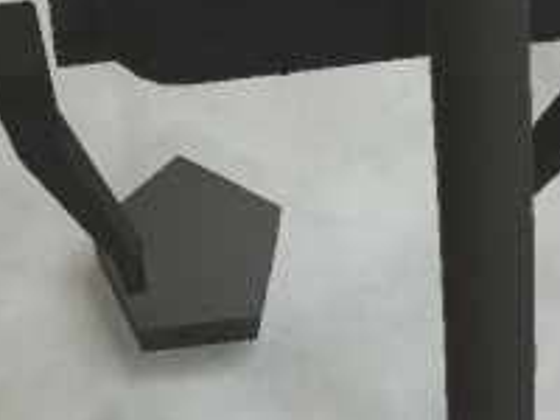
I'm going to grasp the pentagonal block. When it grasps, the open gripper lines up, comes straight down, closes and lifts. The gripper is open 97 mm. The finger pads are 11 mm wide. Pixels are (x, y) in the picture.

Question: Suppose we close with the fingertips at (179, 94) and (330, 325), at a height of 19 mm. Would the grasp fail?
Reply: Yes.
